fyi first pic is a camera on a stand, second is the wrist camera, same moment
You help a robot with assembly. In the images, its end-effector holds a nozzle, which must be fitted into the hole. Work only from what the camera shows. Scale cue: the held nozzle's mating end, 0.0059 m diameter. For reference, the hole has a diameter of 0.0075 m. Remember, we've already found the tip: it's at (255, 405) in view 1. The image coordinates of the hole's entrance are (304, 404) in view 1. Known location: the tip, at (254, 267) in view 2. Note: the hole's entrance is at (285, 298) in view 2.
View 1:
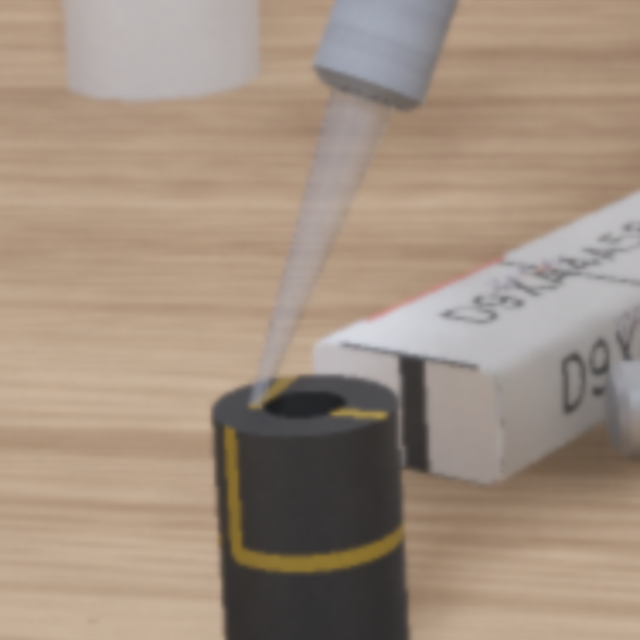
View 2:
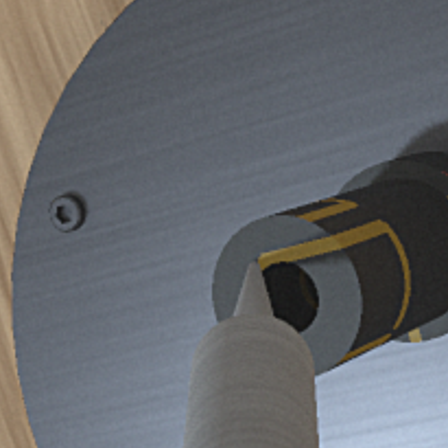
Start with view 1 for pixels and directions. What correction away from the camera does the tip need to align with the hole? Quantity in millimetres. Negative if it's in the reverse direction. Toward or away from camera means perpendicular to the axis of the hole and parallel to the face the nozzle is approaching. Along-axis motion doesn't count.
0.6
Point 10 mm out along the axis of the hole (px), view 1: (298, 296)

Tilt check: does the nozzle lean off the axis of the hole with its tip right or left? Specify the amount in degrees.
22.7° left

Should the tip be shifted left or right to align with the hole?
Right

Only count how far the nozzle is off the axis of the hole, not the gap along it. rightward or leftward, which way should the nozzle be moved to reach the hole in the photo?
rightward
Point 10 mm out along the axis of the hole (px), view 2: (238, 316)

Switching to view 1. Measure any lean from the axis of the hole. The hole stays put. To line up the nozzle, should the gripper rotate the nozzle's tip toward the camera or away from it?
Rotate the tip 16.7° away from the camera.

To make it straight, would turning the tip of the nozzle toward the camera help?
No
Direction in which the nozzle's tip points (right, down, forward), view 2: [0.01, -0.36, 0.93]
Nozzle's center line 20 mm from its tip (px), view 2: (253, 333)
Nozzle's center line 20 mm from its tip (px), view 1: (330, 191)
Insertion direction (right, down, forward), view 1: [0.05, 0.99, 0.14]
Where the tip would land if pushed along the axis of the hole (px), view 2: (256, 266)
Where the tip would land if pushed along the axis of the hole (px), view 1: (255, 409)

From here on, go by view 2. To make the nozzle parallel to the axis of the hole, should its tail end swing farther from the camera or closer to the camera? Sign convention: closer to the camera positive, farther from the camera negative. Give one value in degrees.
-22.7
